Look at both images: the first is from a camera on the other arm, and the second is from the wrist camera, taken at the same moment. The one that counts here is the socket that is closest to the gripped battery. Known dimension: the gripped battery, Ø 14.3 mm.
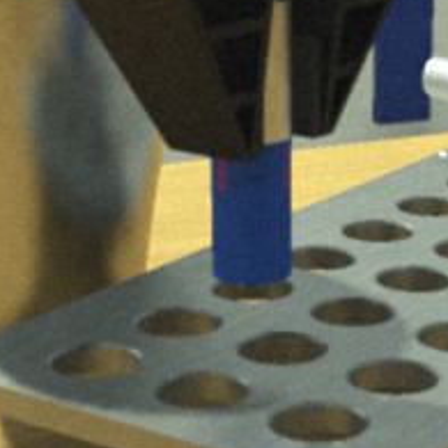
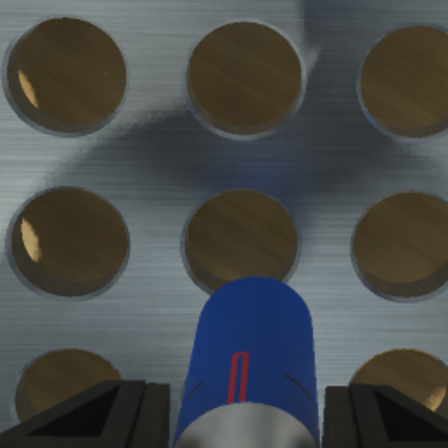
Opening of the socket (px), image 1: (282, 347)
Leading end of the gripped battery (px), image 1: (252, 274)
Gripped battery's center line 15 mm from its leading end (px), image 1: (251, 194)
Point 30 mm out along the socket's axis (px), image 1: (282, 190)
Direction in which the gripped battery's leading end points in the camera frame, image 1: [-0.01, 0.94, 0.34]
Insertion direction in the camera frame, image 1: [-0.02, 0.94, 0.35]
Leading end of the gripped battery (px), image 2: (255, 328)
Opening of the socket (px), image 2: (241, 246)
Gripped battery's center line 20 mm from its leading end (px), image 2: (248, 432)
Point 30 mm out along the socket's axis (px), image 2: (229, 362)
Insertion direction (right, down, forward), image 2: [-0.06, -0.14, 0.99]
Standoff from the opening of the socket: 13.9 mm
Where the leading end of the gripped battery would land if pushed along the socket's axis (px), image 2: (257, 278)
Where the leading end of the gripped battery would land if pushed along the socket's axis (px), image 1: (252, 346)
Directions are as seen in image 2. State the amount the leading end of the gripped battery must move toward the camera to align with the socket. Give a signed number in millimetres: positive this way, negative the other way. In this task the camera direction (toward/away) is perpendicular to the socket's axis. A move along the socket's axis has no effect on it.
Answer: 4.7
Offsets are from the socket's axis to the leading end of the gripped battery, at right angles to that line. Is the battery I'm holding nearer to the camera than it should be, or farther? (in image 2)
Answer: It's farther than it should be.
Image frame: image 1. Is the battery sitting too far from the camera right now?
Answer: Yes
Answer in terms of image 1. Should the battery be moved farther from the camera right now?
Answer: No
